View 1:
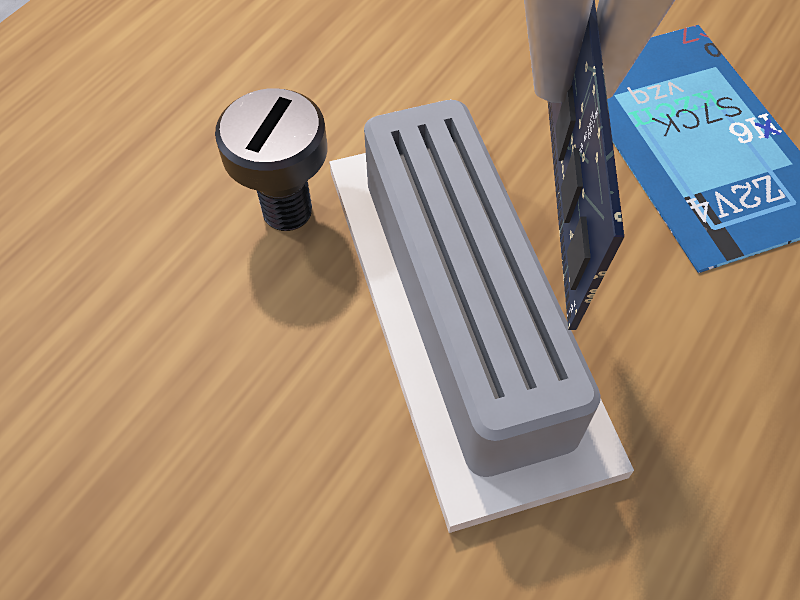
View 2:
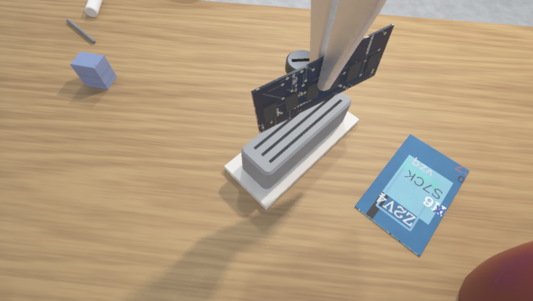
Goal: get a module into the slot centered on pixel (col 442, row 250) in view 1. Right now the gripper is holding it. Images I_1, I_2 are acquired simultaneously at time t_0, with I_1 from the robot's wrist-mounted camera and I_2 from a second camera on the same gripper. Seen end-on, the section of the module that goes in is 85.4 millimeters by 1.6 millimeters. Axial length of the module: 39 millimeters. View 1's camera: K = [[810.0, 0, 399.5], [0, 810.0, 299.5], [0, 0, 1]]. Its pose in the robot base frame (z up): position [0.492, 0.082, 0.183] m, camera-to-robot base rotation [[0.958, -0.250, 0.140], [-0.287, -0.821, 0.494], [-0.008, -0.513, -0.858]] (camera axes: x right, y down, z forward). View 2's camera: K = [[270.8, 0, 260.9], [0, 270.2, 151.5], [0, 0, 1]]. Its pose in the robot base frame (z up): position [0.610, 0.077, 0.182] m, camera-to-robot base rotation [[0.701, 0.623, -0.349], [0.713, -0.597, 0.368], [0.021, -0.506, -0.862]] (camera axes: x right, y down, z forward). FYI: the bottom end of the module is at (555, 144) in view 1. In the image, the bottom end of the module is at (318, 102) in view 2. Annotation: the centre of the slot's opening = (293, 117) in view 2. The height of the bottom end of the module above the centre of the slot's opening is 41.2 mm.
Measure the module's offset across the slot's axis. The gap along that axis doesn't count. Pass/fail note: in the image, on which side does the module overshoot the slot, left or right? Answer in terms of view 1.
Right
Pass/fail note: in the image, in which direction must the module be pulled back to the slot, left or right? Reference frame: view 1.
Left
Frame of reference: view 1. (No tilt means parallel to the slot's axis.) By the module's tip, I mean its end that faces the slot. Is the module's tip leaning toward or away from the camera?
It's leaning away from the camera.
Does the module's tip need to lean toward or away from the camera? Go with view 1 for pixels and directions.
It needs to lean toward the camera.
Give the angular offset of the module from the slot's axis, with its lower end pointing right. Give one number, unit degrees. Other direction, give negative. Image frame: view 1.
-1
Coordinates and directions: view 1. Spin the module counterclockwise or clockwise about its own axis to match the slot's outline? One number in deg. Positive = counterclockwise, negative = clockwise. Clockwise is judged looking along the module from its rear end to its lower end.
17
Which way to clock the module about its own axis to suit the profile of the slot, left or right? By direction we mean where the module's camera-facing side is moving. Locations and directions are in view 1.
Right
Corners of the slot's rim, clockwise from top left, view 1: (391, 134), (400, 133), (503, 391), (493, 394)
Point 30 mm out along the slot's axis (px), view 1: (446, 175)
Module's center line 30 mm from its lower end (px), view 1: (582, 48)
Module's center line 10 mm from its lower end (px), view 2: (320, 92)
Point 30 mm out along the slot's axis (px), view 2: (298, 91)
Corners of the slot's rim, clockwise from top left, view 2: (254, 146), (324, 89), (326, 91), (256, 148)
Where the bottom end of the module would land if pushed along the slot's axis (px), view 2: (307, 138)
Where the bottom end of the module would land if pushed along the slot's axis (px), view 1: (530, 252)
